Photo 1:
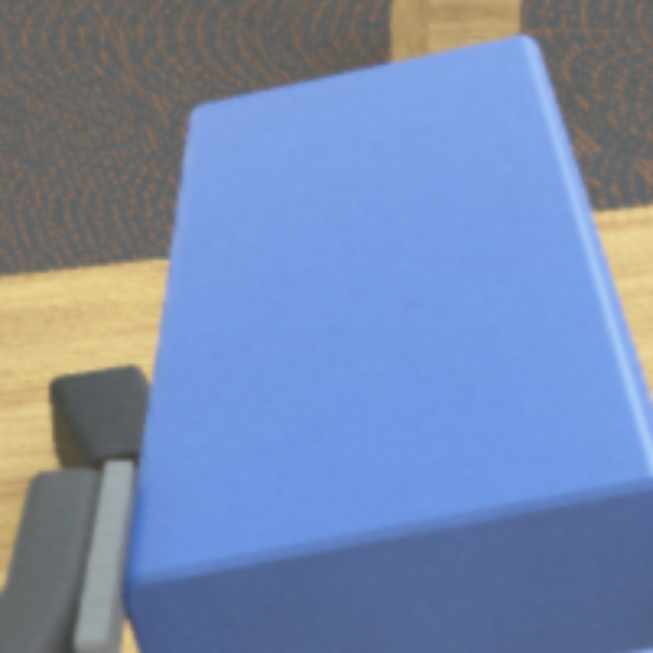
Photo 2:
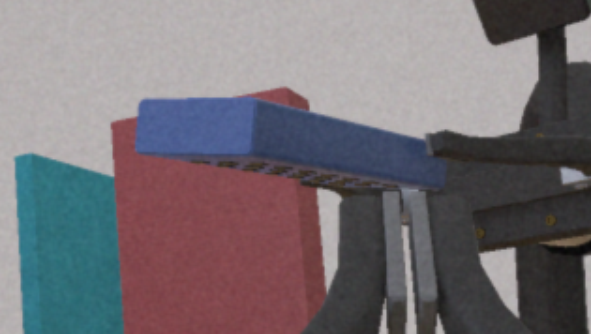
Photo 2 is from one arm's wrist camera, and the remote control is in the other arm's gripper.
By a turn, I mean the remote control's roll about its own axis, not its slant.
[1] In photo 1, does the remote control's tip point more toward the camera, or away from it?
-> away
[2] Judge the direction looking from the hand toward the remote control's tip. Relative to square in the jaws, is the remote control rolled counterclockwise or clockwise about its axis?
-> counterclockwise
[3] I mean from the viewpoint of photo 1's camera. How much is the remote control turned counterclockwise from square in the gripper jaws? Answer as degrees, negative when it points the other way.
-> 13
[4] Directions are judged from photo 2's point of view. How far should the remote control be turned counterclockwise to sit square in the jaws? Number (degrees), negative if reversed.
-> 13
